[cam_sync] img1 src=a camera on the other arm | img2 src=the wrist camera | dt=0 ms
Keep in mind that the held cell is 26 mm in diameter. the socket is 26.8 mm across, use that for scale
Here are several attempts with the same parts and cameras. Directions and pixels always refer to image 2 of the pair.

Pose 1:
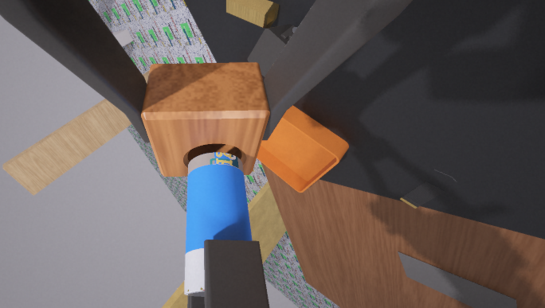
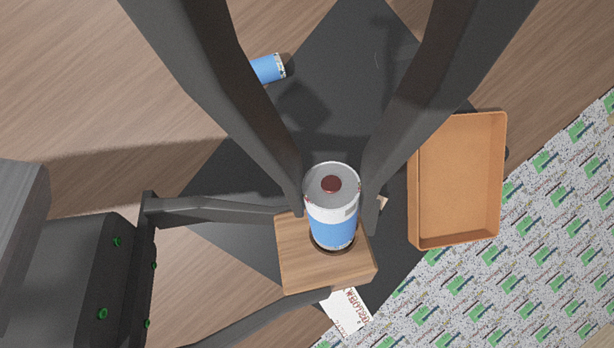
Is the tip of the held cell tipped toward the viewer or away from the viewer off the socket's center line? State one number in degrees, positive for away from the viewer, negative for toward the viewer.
0
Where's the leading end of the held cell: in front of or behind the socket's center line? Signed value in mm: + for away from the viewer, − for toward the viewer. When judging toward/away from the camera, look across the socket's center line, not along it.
0
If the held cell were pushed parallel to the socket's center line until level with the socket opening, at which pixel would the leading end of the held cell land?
(333, 231)

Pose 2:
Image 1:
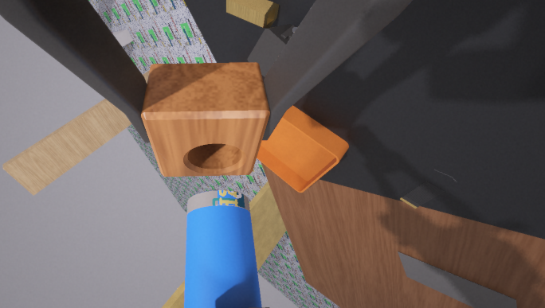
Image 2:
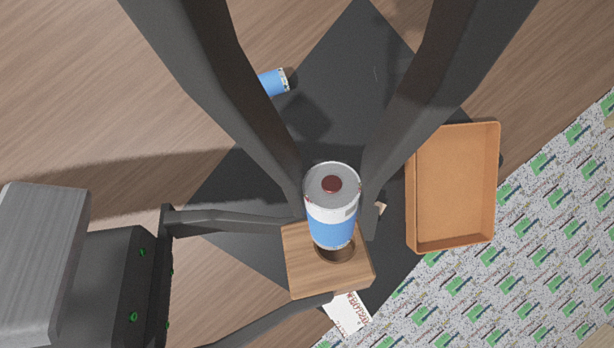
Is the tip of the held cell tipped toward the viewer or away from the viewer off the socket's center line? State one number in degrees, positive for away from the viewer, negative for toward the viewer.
0
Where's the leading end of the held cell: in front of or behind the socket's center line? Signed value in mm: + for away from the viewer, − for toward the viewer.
0
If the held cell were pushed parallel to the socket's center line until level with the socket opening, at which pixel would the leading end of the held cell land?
(332, 241)

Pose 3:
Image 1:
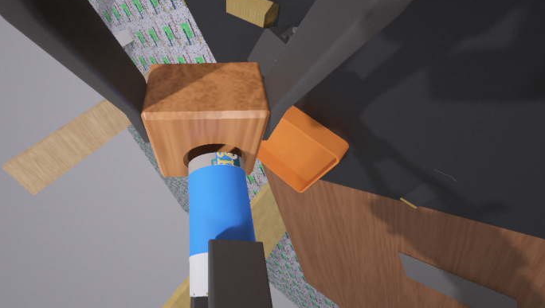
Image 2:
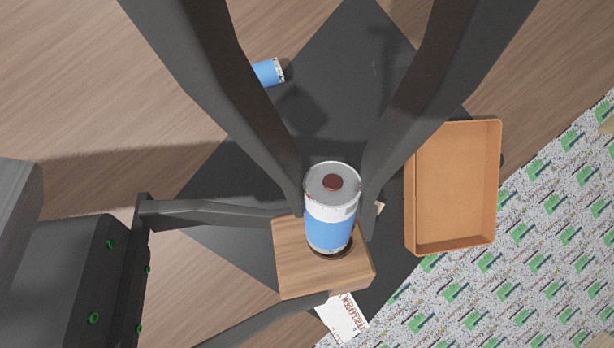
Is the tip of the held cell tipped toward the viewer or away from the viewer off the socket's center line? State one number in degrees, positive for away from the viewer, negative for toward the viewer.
-3
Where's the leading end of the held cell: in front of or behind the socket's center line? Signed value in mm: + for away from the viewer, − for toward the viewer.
0
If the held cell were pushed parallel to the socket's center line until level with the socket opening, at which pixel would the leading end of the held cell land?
(327, 235)

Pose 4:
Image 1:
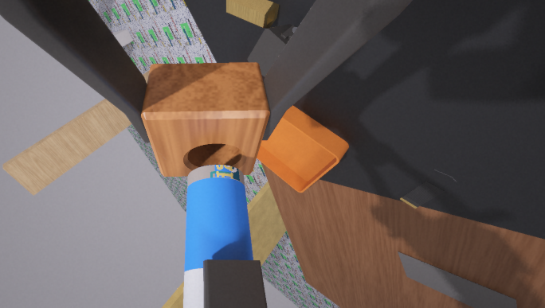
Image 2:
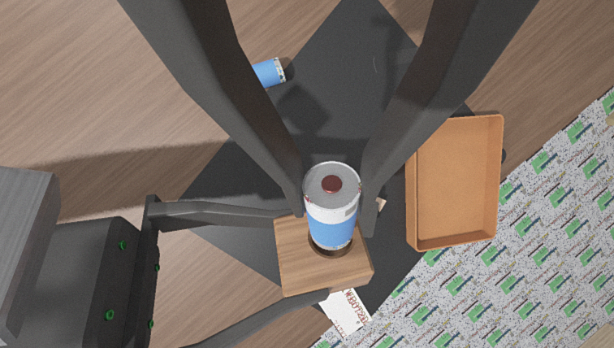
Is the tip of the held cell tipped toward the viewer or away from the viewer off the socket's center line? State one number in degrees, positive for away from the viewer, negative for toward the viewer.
0
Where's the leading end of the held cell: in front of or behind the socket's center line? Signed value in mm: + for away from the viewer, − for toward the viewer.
0
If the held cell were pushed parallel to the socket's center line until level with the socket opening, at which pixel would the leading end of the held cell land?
(332, 234)
